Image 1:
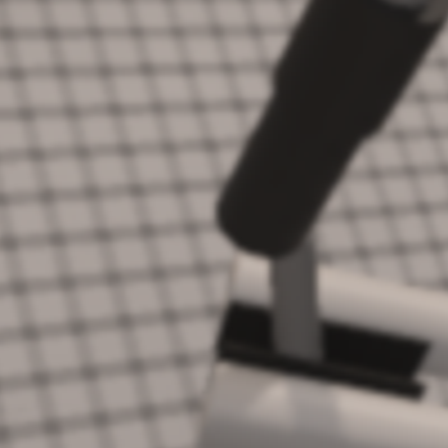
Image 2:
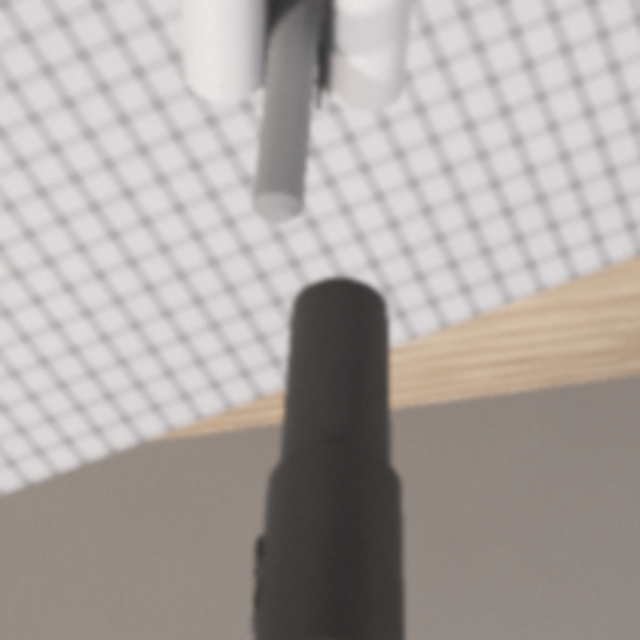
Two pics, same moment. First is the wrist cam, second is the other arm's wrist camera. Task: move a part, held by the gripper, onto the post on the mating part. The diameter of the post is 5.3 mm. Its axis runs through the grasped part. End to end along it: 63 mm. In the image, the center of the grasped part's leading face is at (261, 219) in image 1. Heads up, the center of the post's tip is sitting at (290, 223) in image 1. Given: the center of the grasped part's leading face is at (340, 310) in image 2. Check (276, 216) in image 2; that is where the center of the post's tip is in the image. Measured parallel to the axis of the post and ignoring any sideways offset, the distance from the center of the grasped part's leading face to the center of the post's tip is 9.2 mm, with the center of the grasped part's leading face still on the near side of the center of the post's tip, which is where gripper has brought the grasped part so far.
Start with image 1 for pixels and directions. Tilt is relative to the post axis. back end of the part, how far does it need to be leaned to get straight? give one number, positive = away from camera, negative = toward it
+5°
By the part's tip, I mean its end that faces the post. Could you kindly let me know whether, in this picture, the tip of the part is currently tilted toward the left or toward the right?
The tip is tilted toward the left.
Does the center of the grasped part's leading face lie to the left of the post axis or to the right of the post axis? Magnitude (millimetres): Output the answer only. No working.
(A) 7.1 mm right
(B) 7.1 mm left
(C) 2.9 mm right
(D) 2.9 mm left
D
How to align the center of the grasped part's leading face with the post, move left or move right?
Right
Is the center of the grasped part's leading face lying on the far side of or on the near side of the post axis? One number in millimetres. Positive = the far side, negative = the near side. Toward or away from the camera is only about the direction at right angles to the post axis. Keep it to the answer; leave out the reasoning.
-6.5
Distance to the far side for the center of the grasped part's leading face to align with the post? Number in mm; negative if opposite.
6.5
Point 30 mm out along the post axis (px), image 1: (277, 24)
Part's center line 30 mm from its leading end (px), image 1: (364, 34)
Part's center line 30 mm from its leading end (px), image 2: (331, 578)
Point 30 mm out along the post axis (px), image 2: (247, 512)
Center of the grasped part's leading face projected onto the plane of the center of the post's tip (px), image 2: (345, 228)
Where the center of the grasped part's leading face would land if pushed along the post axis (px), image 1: (265, 275)
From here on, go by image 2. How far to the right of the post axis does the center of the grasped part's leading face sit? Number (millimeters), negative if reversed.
7.0
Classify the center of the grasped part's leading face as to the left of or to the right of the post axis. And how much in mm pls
Right, 7.0 mm
